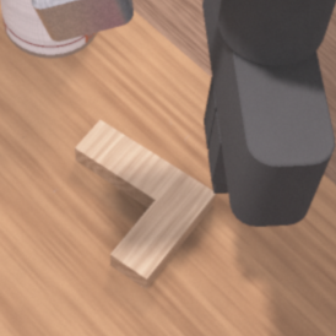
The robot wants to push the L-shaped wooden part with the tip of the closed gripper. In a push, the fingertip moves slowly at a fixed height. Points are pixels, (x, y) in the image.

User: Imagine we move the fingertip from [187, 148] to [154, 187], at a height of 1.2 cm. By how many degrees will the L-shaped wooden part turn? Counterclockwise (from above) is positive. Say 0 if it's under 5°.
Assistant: 0
